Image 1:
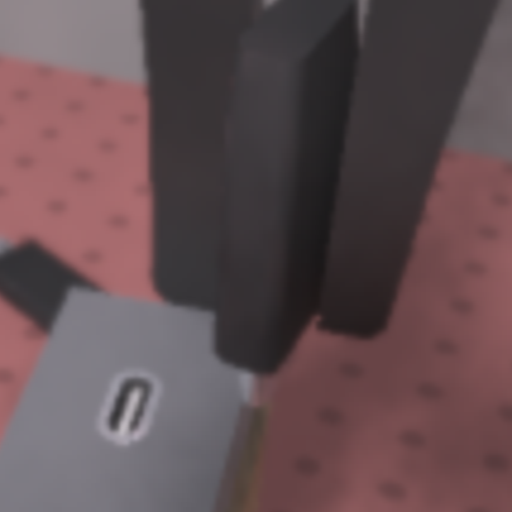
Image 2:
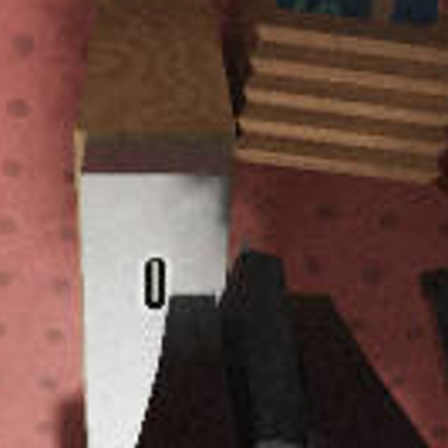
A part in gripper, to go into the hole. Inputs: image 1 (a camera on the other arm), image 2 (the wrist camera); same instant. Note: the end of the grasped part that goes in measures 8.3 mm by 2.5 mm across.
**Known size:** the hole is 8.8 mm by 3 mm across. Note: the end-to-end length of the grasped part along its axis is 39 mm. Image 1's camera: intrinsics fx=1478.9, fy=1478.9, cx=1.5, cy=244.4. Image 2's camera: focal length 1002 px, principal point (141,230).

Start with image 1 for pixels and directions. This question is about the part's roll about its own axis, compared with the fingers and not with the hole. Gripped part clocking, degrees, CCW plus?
-15.5°
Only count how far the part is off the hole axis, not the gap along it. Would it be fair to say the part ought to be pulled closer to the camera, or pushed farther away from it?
pulled
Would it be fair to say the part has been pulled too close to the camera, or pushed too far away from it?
pushed
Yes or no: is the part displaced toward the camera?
No
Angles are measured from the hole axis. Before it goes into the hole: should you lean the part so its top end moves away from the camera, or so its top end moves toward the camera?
away
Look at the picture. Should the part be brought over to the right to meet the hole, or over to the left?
left
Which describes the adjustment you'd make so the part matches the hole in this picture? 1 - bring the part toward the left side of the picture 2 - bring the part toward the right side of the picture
1
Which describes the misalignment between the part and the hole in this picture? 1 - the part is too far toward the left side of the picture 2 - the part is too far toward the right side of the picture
2
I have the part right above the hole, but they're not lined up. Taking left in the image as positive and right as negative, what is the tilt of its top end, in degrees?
1.6°
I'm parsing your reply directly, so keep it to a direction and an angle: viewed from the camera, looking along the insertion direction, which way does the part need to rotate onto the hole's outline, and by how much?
counterclockwise 15.7°
